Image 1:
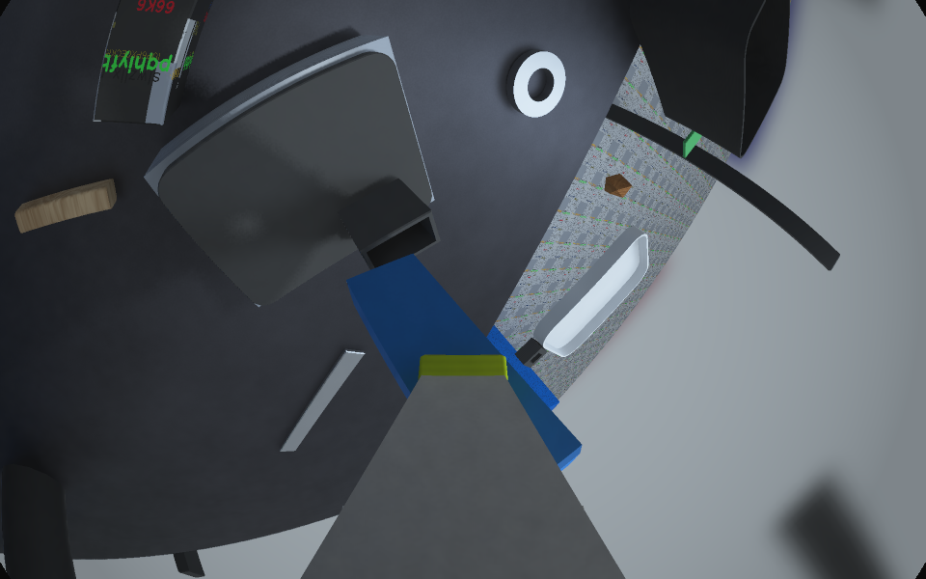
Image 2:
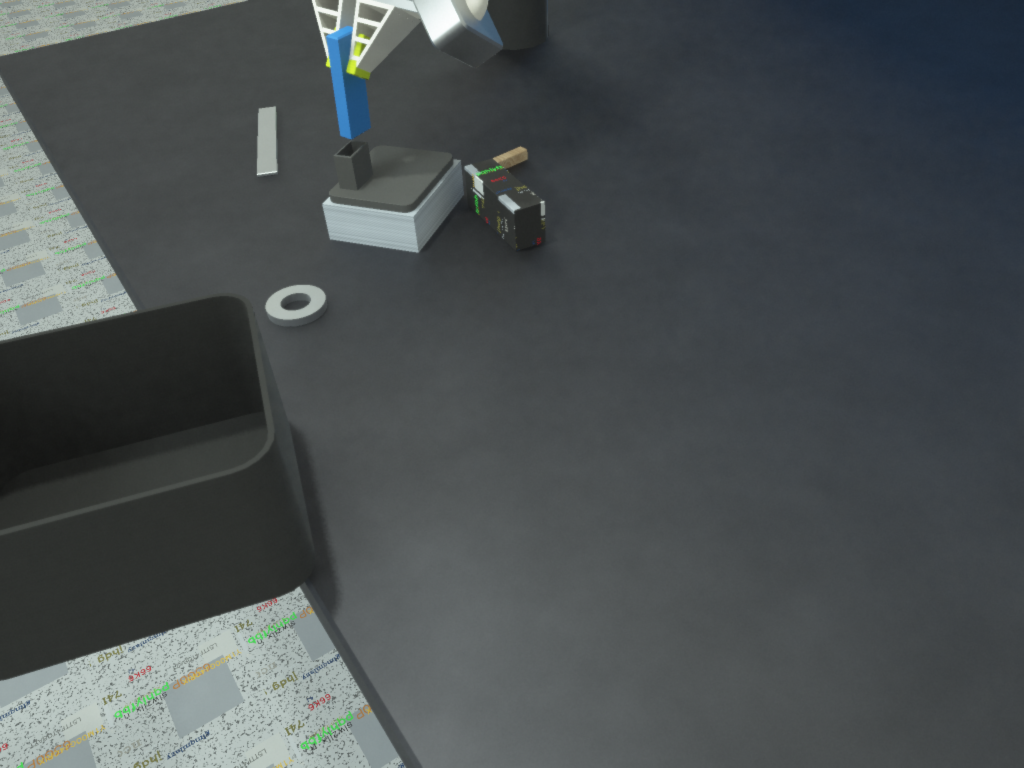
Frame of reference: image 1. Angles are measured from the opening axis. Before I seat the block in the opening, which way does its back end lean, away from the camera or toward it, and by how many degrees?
Toward the camera, by 4 degrees.
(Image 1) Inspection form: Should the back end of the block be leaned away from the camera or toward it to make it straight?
The back end should be leaned 4° away from the camera.
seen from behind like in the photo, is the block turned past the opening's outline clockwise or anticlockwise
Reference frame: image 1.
clockwise
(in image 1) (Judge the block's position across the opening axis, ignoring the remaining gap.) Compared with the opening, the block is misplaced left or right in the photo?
Left
